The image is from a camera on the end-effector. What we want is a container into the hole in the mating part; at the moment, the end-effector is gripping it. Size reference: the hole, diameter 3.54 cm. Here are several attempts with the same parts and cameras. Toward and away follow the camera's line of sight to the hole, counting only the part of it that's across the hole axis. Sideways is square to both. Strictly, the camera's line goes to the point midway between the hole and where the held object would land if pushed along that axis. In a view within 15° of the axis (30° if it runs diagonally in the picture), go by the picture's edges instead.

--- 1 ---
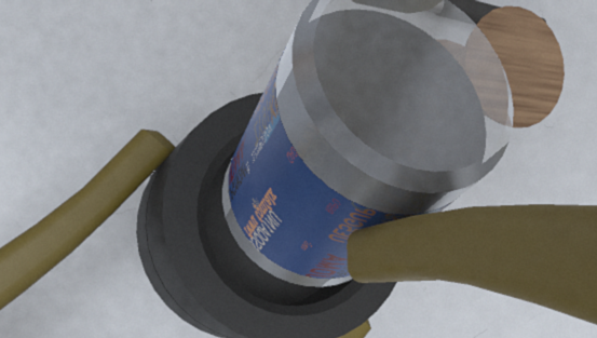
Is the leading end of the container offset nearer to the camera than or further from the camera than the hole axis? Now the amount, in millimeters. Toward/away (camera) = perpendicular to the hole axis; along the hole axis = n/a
3.2 mm nearer

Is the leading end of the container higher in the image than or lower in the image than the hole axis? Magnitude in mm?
1.2 mm higher

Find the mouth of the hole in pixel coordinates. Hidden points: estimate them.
(298, 217)

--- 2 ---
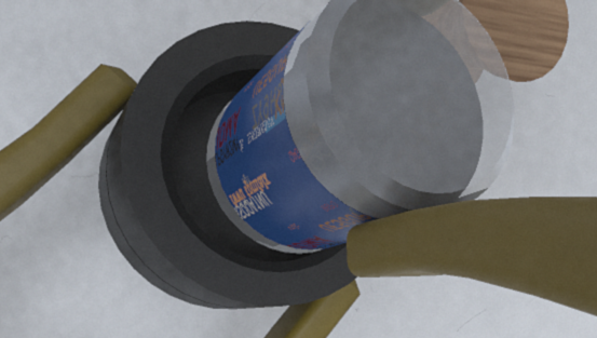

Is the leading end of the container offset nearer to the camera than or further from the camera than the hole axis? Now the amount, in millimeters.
1.2 mm further

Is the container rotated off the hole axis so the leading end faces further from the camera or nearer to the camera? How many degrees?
2° nearer

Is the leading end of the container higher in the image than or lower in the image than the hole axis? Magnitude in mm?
2.2 mm lower

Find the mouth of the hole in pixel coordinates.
(277, 162)

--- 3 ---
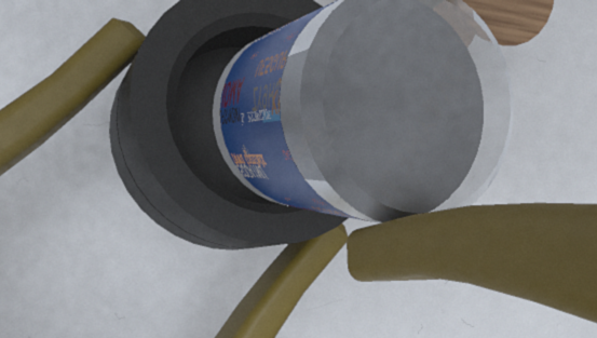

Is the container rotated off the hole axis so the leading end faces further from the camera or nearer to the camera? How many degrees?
5° further

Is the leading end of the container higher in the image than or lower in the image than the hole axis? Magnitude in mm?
3.4 mm lower

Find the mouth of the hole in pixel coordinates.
(272, 113)

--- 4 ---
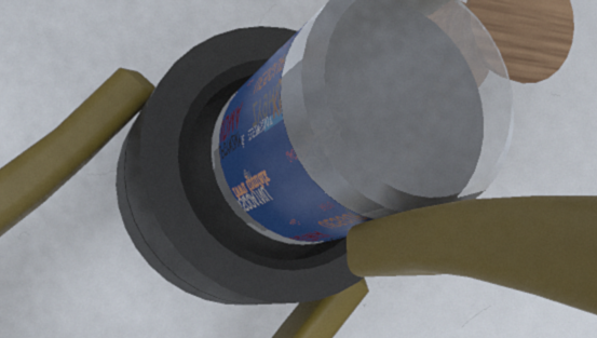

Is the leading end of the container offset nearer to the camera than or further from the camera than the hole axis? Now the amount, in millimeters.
0.0 mm

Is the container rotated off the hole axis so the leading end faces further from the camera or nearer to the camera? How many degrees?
0°

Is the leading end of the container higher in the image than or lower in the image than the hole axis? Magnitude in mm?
0.0 mm

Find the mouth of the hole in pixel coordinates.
(289, 164)

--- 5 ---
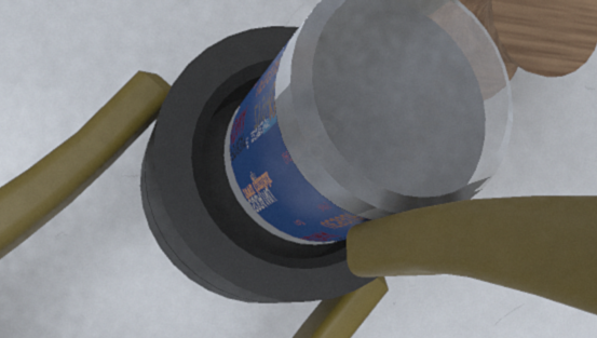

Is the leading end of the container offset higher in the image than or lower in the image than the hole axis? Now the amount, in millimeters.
0.1 mm lower

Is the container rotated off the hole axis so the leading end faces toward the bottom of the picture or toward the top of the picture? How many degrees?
0°

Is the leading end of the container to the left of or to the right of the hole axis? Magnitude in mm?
0.5 mm right

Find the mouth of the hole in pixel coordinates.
(303, 163)

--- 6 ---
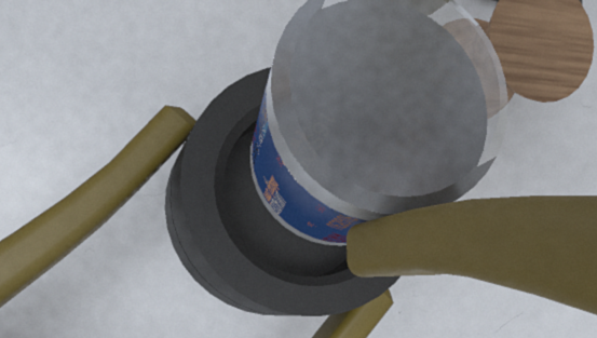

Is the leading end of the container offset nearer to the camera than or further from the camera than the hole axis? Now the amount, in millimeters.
1.4 mm further

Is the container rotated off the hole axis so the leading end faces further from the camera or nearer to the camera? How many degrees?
7° further

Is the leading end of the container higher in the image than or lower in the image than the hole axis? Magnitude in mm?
2.2 mm higher

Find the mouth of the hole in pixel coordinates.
(315, 189)

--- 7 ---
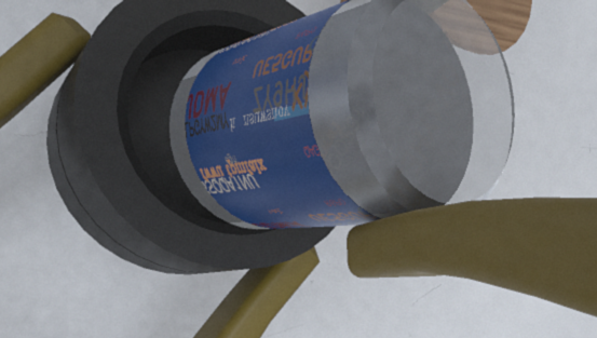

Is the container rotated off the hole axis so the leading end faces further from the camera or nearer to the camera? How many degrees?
8° nearer

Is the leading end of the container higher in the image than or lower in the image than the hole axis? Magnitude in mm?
3.5 mm lower

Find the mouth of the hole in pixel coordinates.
(238, 123)

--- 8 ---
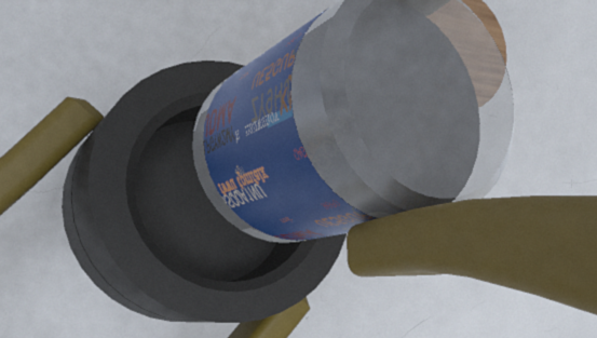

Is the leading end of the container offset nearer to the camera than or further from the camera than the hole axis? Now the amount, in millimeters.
3.1 mm further

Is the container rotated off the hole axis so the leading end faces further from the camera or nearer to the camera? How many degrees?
2° nearer

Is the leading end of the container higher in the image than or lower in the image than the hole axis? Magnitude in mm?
2.5 mm higher

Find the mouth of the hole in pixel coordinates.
(233, 191)
